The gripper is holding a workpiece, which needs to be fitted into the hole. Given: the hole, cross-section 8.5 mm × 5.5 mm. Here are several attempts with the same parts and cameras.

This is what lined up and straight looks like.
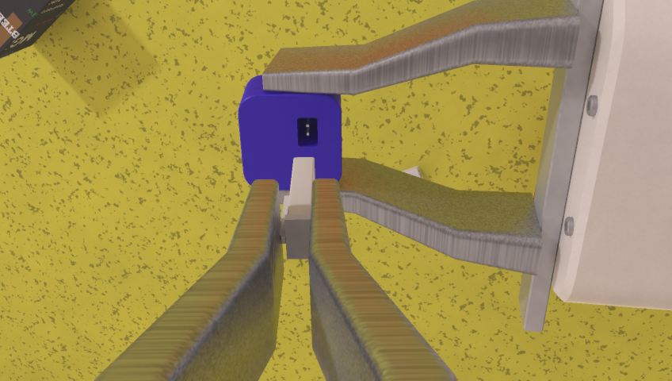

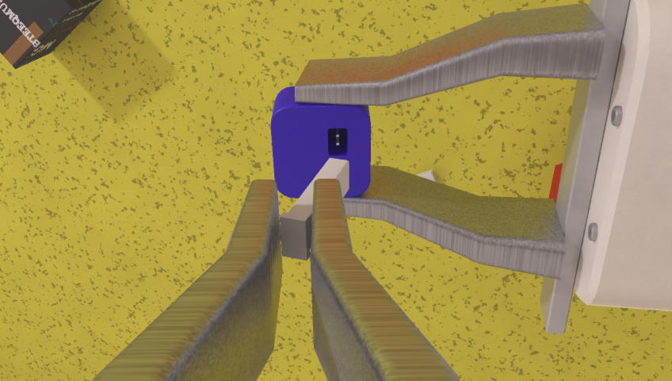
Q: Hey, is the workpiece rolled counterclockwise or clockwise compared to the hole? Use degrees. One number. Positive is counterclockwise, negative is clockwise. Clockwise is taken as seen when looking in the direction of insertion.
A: 0

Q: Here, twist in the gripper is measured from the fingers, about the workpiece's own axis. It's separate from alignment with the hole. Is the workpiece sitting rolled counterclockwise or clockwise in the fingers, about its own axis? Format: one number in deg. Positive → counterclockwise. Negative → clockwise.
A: 0

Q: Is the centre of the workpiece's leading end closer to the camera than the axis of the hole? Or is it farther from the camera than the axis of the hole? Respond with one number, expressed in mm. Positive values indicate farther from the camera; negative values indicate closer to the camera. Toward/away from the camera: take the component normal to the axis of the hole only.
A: -4.8

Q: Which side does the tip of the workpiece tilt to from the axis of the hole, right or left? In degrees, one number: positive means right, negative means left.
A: +19
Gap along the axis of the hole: 27.9 mm

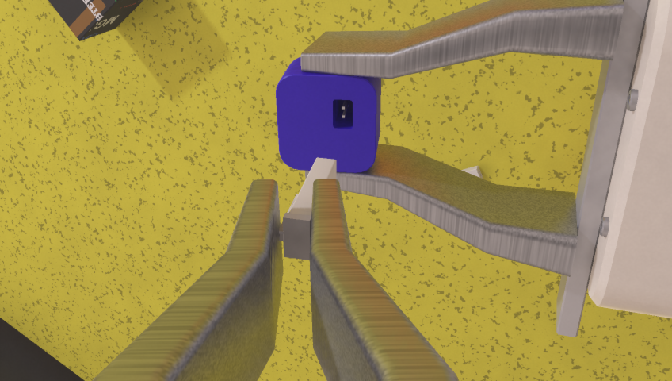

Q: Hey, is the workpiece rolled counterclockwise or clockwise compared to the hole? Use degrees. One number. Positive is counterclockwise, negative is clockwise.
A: -2

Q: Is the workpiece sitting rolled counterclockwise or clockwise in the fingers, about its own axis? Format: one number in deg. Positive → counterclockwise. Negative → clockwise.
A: -2

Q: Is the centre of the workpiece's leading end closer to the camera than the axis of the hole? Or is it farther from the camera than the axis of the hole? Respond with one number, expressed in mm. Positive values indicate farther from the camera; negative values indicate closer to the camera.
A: +3.8

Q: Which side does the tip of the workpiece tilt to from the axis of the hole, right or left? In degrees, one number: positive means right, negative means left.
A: +3
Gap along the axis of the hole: 27.5 mm

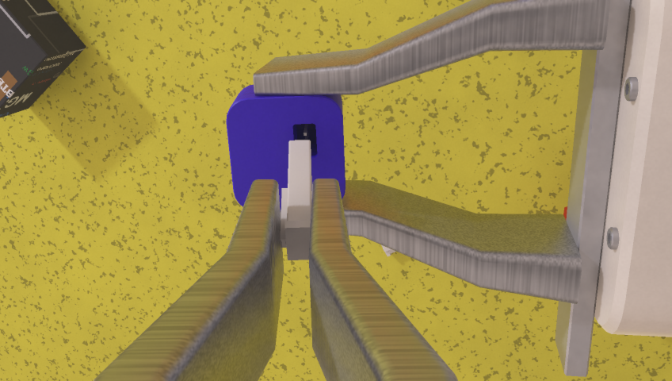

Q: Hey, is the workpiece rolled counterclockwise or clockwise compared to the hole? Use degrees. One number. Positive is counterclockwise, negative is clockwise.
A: -2

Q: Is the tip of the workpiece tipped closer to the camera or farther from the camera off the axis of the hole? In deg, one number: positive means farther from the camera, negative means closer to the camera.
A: -20

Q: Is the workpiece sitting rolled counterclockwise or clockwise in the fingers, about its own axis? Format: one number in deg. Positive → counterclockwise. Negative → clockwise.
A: 0

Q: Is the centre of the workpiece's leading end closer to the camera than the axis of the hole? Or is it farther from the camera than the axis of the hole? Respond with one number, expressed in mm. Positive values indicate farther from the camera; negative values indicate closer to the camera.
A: +2.0

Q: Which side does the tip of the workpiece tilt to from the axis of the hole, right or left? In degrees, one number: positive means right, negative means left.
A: -5
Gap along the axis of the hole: 3.4 mm

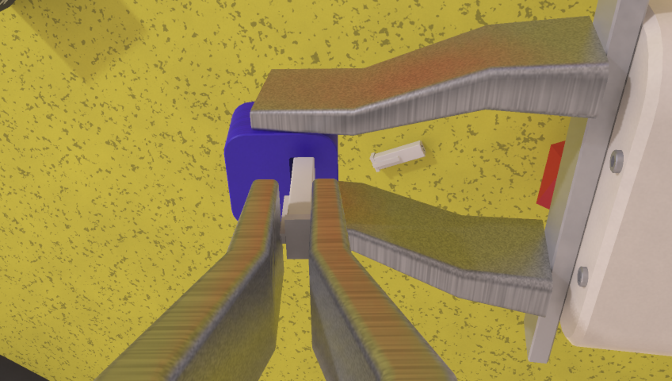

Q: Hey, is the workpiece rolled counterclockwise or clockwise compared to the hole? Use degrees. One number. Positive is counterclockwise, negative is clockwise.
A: 0

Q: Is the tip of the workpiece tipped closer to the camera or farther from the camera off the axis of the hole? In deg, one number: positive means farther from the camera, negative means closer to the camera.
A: +7

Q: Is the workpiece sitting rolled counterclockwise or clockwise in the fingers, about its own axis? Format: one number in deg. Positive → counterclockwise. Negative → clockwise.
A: 0

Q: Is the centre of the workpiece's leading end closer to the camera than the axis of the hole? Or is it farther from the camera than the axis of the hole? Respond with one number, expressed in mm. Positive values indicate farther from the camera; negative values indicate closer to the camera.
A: -2.7

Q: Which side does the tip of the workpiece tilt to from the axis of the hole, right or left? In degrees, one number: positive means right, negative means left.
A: 0
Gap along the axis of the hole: 3.8 mm

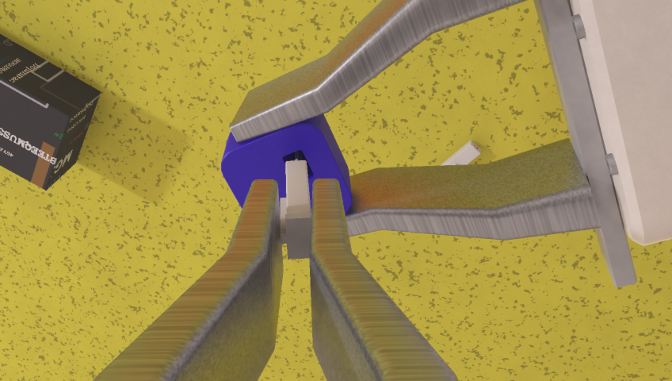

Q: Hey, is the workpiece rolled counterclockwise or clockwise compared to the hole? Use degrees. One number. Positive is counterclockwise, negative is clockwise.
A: -22

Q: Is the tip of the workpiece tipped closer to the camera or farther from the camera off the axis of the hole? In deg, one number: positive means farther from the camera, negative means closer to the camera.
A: +1

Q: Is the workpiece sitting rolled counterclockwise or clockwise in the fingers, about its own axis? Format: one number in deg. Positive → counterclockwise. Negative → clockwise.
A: 0

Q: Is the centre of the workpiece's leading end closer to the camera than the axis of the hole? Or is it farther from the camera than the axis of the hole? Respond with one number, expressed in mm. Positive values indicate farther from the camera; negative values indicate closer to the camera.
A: -1.4

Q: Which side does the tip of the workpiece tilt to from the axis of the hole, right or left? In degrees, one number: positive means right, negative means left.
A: -2
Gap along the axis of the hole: 7.2 mm

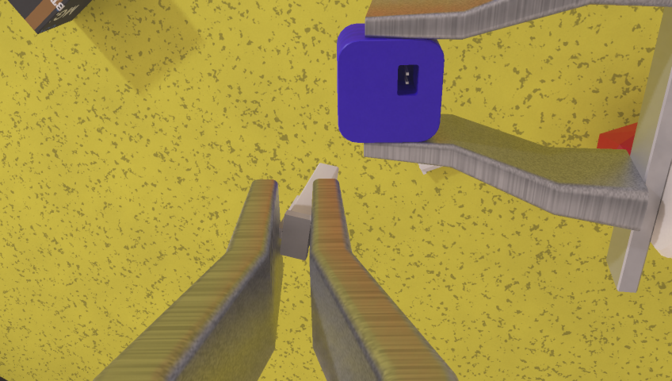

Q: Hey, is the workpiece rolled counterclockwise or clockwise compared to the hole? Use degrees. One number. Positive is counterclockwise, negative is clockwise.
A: -9

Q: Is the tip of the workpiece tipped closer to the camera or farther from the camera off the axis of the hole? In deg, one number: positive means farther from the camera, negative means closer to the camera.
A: +6

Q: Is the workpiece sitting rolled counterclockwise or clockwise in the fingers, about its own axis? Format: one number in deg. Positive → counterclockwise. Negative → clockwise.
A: -9

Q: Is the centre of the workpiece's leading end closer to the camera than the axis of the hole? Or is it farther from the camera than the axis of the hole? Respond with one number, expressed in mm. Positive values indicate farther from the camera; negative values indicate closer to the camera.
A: +13.0

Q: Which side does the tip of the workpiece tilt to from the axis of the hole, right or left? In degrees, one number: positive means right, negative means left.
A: +12
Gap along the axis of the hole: 24.6 mm

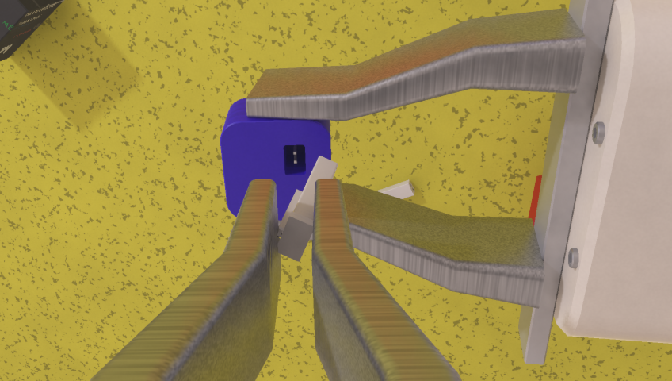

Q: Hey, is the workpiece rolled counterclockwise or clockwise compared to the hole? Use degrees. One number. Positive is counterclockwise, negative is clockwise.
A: -22

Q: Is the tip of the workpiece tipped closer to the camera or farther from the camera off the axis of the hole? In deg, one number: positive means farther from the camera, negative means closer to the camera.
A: -1

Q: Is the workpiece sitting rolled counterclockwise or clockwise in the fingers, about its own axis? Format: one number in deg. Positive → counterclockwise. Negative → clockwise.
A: -22

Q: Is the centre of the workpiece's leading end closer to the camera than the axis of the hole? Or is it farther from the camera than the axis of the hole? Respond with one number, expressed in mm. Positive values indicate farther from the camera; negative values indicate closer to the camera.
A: -2.0

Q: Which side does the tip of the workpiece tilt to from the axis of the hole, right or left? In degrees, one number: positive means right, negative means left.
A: +12
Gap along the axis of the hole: 10.0 mm
